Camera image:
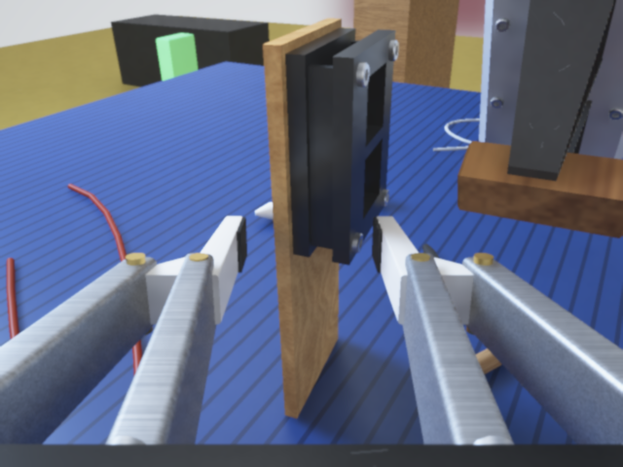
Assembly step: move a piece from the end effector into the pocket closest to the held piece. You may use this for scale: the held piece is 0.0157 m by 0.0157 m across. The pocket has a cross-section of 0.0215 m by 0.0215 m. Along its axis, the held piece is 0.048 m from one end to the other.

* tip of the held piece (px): x=462, y=175
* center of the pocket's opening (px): x=372, y=178
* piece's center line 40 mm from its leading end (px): x=602, y=196
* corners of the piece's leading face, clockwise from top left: x=468, y=144, x=467, y=175, x=457, y=205, x=457, y=175
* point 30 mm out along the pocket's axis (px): x=463, y=190
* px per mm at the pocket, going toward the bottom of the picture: 3.0
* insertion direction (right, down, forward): [-0.93, -0.17, 0.33]
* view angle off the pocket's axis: 77°
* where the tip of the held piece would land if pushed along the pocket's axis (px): x=374, y=163
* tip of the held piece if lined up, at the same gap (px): x=460, y=190
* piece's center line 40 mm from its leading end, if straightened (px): x=601, y=193
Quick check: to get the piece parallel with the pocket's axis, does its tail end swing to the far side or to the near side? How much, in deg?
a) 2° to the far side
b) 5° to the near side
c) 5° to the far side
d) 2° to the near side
c
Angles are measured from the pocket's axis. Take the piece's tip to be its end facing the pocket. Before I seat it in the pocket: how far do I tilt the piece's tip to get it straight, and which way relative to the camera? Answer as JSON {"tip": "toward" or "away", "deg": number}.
{"tip": "toward", "deg": 5}
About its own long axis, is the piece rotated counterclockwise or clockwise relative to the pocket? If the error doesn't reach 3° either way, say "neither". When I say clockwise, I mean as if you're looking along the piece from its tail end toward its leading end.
counterclockwise
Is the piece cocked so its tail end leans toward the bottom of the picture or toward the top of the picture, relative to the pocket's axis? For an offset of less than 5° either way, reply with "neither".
neither
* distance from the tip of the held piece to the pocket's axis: 4.9 mm
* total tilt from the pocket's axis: 5°
